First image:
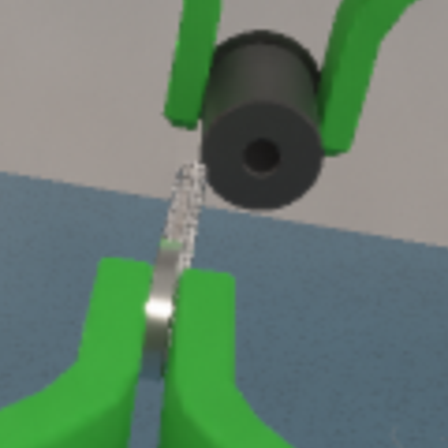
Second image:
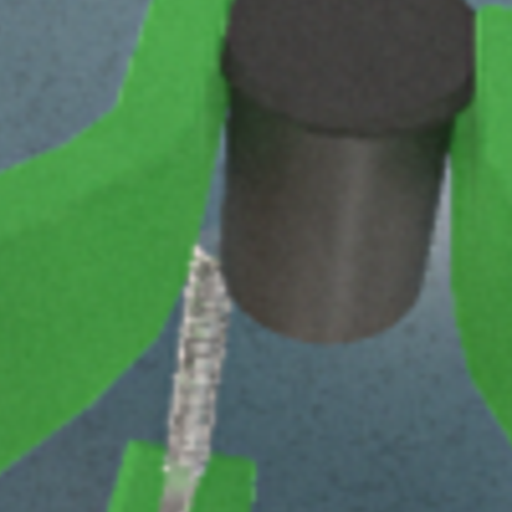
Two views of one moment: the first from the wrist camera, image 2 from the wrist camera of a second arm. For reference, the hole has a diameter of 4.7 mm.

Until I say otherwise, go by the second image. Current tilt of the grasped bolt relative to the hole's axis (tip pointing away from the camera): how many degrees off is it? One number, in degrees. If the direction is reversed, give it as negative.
1
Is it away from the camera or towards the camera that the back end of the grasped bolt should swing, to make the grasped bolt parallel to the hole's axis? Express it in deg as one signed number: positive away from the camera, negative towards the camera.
1
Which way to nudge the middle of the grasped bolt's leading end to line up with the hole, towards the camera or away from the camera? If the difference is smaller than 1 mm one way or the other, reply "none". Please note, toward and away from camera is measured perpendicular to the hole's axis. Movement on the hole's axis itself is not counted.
Towards
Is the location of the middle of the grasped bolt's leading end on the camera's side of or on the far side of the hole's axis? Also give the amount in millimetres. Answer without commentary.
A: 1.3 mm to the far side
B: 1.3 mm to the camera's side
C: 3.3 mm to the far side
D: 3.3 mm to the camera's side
C
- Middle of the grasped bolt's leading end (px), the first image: [192, 172]
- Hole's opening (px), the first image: [261, 158]
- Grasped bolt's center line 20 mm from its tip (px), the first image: [177, 244]
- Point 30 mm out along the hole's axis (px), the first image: [267, 279]
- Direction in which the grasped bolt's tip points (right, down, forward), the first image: [0.12, -0.49, 0.86]
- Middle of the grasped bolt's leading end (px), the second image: [217, 243]
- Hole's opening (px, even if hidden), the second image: [321, 264]
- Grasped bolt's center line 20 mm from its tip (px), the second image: [194, 398]
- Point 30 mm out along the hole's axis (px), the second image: [292, 485]
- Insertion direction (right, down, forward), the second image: [0.11, -0.80, -0.60]
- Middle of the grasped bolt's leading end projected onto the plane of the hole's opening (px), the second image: [218, 224]
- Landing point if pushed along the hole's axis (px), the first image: [193, 165]
